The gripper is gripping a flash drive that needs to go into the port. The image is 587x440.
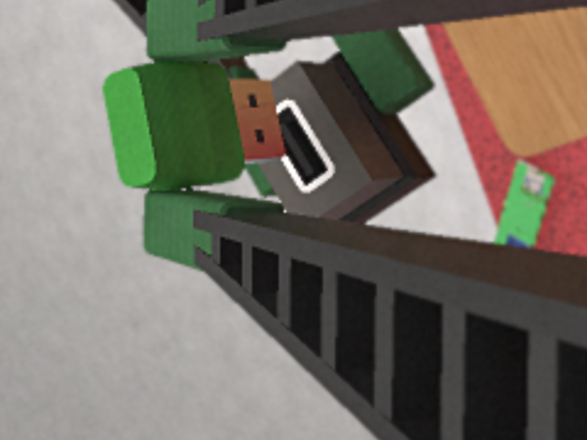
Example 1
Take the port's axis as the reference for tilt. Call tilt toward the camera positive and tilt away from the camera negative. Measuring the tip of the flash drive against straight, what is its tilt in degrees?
+7°
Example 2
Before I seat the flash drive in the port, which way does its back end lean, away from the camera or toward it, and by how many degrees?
Away from the camera, by 7 degrees.
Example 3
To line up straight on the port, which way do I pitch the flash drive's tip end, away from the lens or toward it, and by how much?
Away from the lens, 7°
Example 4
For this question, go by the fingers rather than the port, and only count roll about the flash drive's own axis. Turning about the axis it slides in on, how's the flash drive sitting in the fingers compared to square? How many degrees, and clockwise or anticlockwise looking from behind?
13 degrees anticlockwise
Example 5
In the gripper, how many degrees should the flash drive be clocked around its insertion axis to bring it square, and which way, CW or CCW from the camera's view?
13° CW
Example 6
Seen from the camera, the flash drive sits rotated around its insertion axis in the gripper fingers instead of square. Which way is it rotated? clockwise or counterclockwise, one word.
counterclockwise
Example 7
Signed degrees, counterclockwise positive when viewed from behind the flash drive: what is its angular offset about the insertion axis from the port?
-21
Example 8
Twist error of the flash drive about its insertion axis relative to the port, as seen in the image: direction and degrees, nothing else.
clockwise 21°
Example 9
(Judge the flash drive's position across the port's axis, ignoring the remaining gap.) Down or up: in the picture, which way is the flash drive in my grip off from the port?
up
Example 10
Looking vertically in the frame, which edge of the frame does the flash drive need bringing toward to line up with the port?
The bottom edge
